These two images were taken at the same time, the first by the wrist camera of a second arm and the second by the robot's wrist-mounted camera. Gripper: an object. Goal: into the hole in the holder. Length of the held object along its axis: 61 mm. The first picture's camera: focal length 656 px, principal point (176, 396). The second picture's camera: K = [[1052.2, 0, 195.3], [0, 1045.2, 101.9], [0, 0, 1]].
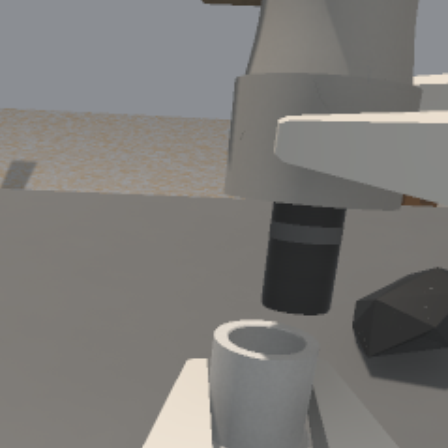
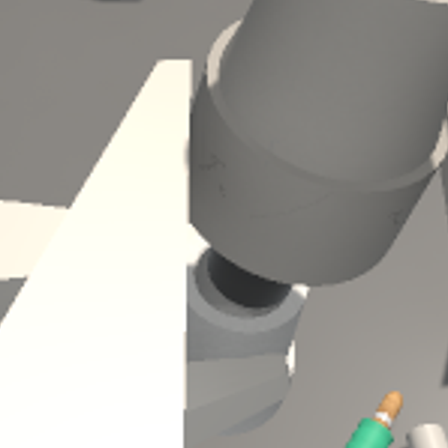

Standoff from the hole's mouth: 7 mm
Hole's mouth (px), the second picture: (242, 275)
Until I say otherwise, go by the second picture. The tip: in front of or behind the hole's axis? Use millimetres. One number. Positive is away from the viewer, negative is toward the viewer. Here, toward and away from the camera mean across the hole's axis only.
-4
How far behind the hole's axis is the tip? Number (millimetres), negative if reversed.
-4
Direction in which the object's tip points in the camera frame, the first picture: [-0.08, 0.94, 0.35]
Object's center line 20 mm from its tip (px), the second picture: (290, 181)
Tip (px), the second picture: (249, 272)
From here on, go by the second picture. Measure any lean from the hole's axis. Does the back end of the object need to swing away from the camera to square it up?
No
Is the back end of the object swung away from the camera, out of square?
Yes
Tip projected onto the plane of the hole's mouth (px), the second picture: (242, 299)
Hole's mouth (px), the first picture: (266, 338)
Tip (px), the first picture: (295, 307)
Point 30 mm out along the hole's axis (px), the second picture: (275, 136)
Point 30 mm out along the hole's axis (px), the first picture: (291, 168)
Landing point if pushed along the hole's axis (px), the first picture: (289, 341)
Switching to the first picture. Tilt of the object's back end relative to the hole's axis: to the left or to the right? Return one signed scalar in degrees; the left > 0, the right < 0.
+1
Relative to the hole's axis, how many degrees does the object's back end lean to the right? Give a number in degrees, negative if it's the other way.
-1
